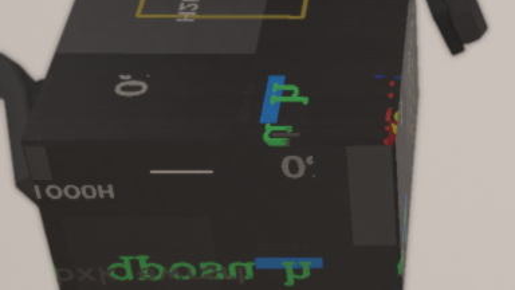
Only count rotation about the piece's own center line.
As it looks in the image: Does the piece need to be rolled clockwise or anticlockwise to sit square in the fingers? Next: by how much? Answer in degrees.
19° anticlockwise
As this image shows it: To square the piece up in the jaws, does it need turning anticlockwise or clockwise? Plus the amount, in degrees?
19° anticlockwise
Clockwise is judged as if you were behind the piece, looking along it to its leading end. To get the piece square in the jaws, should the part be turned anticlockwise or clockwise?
Clockwise
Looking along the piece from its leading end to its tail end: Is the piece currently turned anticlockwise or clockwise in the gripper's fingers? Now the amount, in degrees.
19° clockwise
